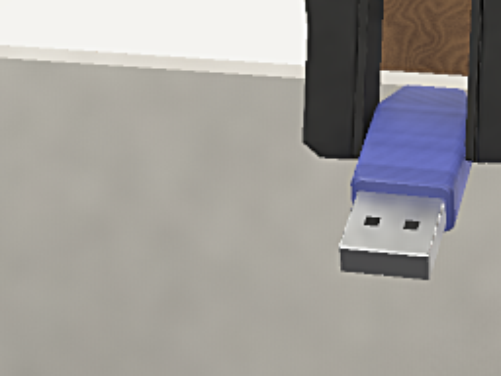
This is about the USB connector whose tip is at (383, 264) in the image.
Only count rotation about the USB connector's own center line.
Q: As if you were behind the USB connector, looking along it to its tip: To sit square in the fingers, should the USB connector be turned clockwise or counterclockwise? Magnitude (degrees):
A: Clockwise, 6.7°
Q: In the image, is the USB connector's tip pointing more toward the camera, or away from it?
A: Toward
